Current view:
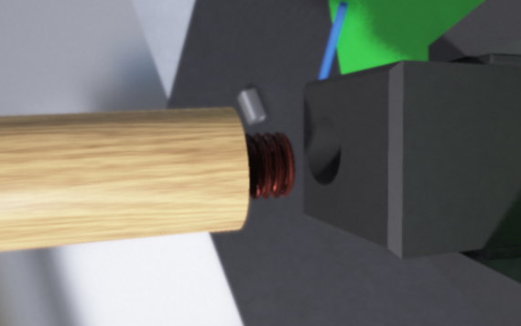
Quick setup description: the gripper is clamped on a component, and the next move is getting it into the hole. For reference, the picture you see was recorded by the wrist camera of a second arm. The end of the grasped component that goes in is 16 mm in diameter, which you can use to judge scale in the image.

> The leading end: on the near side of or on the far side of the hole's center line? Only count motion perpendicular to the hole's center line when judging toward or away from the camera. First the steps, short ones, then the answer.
Leading end at (283, 164), hole at (322, 150)
Gap along the axis ≈ 11.4 mm
Pushed straight in, it lands at (325, 163)
Its miss has a component of 2.7 px to the near side
Scale that way ≈ 1.95 px/mm
Offset = 2.7 / 1.95 = 1.4 mm
Answer: Near side
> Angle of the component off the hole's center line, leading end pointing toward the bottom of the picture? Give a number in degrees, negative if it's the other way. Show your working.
Leading end at (283, 164)
50 mm back along its center line: (56, 179)
If it were straight, that would be at (54, 172)
The difference has a component of 7.0 px toward the bottom of the picture
At about 4.93 px/mm, that's 7.0 / 4.93 = 1.4 mm
Its back end leans asin(1.4 / 50) = 2° that way, so its leading end points toward the top of the picture
Answer: -2
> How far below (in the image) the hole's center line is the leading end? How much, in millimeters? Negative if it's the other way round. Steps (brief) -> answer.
Leading end at (283, 164), hole at (322, 150)
Gap along the axis ≈ 11.4 mm
Pushed straight in, it lands at (325, 163)
Its miss has a component of 12.6 px toward the bottom of the picture
Scale that way ≈ 4.0 px/mm
Offset = 12.6 / 4.0 = 3.2 mm
Answer: +3.2
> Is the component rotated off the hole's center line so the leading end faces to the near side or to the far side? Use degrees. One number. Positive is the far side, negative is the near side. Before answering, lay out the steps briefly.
Leading end at (283, 164)
50 mm back along its center line: (56, 179)
If it were straight, that would be at (54, 172)
The difference has a component of 1.5 px to the far side
At about 0.52 px/mm, that's 1.5 / 0.52 = 2.9 mm
Its back end leans asin(2.9 / 50) = 3° that way, so its leading end points to the near side
Answer: -3
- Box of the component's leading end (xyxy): [273, 134, 295, 194]
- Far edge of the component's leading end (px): (273, 164)
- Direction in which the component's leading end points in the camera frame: [0.96, -0.05, 0.28]
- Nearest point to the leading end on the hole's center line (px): (281, 151)
